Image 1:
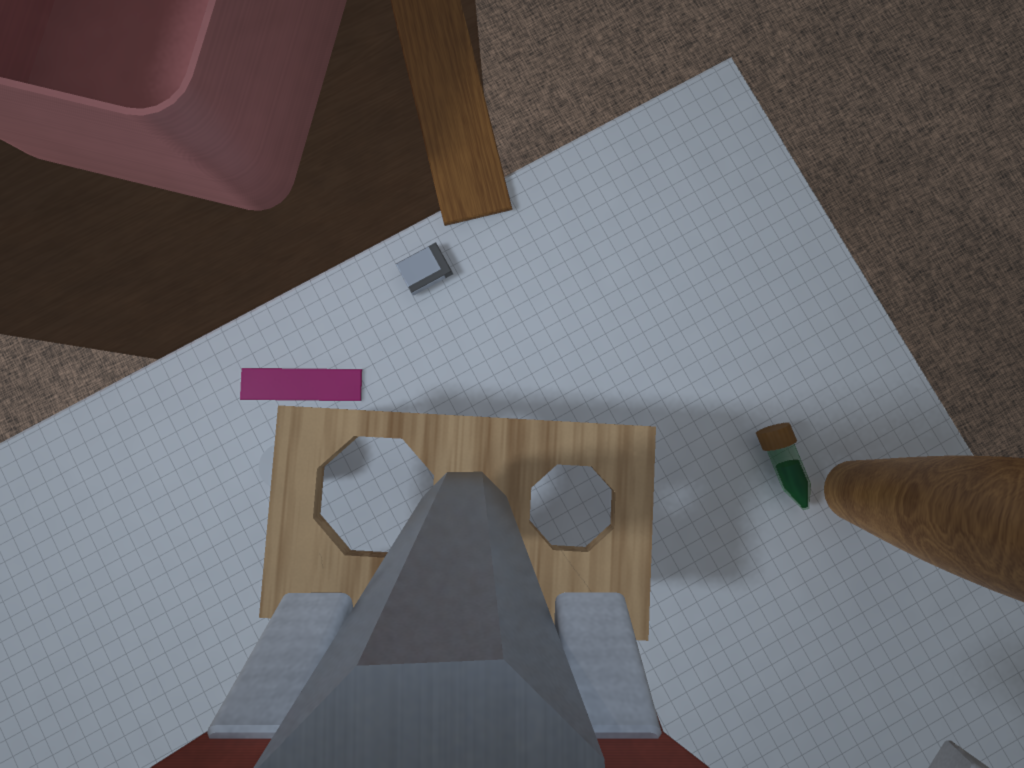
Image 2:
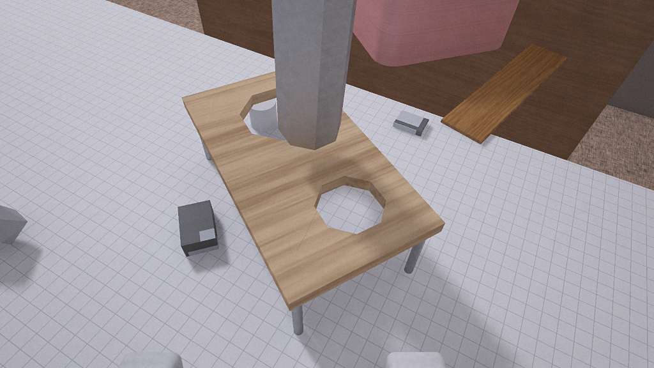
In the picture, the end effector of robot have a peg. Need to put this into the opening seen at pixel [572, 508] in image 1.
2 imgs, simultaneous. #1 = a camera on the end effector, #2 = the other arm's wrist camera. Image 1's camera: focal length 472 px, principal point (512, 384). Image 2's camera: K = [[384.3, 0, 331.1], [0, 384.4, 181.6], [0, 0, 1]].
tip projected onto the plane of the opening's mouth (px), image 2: (309, 151)
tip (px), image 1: (464, 514)
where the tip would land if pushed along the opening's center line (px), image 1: (469, 504)
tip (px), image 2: (309, 126)

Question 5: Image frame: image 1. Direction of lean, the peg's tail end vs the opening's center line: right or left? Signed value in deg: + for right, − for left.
+4.7

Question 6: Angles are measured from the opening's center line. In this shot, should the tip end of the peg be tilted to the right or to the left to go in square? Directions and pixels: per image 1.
It should be tilted to the right.

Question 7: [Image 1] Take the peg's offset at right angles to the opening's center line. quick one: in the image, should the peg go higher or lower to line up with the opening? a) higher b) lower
b

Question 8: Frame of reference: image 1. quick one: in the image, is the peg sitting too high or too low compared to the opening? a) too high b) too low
a
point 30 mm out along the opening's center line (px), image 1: (584, 526)
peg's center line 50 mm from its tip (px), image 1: (459, 558)
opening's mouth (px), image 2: (350, 203)
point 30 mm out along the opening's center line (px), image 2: (355, 159)
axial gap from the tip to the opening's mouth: 17.9 mm

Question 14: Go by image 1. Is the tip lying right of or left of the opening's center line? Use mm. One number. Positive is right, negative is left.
-39.8

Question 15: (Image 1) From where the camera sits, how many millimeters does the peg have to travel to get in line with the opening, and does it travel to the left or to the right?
39.8 mm, to the right

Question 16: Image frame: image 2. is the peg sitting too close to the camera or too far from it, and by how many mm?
too far from the camera, 33.3 mm

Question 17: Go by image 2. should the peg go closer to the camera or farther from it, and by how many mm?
closer to the camera, 33.3 mm
